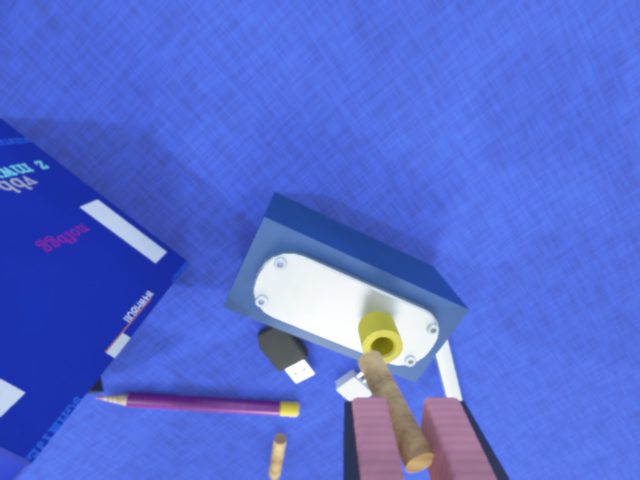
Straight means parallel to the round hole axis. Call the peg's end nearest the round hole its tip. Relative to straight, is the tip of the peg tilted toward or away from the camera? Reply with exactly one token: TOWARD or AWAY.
TOWARD
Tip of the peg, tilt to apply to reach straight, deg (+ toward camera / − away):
-12°
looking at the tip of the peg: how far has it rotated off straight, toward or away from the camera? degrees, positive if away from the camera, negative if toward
-12°
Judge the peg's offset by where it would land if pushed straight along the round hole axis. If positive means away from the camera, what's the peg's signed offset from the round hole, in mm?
-7.3 mm
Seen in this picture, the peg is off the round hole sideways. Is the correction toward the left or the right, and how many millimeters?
Toward the right, 5.2 mm
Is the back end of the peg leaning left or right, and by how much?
Right, 10°
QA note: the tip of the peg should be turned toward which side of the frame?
Right
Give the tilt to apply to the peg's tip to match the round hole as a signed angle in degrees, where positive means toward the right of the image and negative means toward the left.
+10°
